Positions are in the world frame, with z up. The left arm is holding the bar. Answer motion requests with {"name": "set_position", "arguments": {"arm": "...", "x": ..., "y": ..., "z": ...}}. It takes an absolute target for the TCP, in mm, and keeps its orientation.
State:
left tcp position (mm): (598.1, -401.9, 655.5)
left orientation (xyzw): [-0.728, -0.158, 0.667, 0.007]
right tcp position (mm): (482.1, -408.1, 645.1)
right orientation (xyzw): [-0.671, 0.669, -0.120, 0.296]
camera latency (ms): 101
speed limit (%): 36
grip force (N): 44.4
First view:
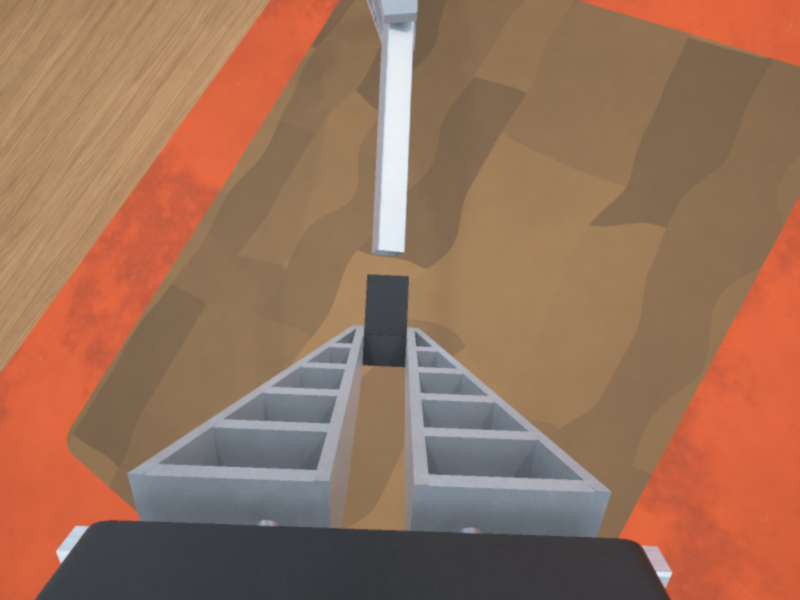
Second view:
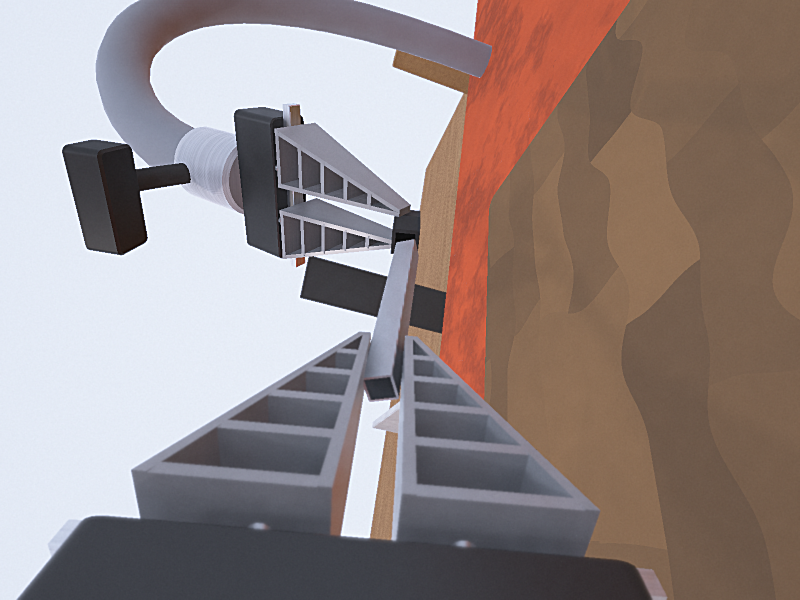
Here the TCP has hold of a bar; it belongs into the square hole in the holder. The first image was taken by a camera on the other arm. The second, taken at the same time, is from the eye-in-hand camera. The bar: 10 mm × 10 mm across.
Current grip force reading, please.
44.4 N
